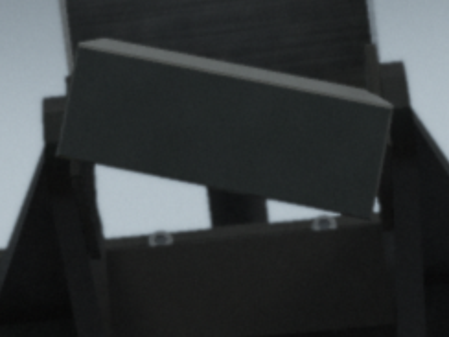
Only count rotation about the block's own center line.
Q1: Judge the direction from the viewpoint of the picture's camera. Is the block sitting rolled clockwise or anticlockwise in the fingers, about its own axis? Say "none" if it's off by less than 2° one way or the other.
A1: Clockwise
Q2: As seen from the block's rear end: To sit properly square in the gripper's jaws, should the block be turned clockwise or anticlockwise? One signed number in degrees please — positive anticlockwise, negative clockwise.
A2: -17
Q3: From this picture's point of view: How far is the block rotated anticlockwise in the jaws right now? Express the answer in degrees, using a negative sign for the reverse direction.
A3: -17
